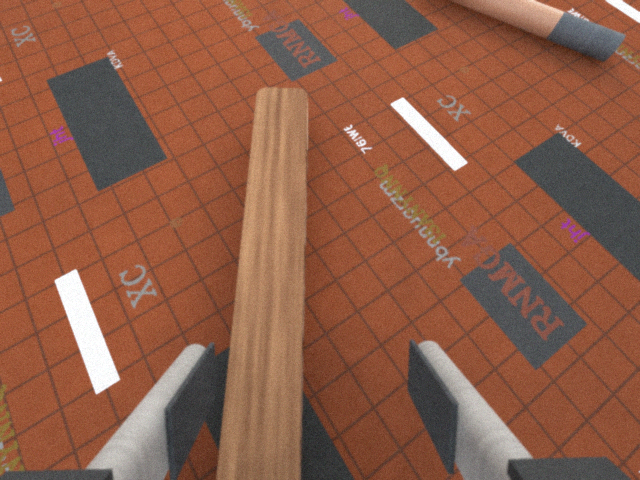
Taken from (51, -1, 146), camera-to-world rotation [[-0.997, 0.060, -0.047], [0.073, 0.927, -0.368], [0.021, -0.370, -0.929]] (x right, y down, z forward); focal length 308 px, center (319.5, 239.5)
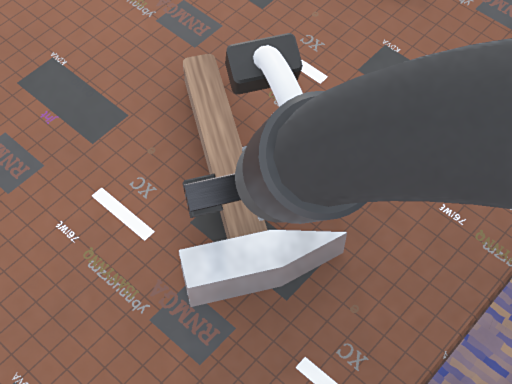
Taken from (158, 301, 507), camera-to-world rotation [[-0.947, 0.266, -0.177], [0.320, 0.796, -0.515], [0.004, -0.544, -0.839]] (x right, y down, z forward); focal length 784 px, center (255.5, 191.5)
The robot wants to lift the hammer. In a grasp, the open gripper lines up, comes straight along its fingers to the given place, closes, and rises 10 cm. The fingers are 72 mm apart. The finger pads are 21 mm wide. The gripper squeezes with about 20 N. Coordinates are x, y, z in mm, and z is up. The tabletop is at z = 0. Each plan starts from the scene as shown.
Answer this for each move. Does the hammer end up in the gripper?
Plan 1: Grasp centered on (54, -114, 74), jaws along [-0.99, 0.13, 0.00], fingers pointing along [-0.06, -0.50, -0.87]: No
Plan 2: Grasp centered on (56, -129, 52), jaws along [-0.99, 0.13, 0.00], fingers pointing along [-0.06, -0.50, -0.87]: No
